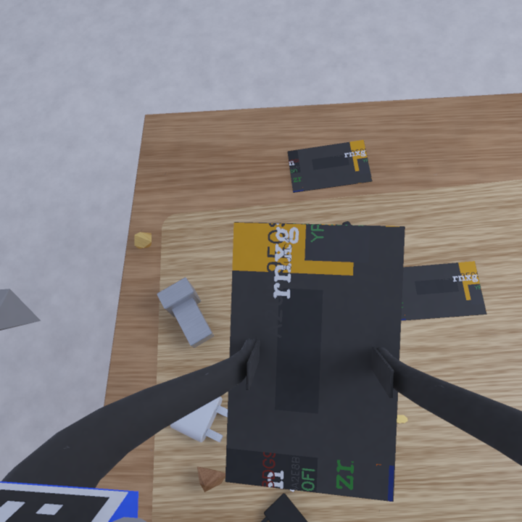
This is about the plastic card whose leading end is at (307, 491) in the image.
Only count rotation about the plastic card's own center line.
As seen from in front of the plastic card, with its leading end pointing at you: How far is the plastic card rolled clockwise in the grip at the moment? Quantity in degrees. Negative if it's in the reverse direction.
-5.6
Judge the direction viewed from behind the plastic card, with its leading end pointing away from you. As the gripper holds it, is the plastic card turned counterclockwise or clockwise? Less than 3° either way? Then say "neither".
Clockwise
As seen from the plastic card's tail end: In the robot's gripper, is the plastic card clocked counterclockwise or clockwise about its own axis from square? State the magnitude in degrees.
5.6° clockwise
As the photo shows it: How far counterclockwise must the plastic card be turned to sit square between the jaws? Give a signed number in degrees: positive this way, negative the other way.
5.6
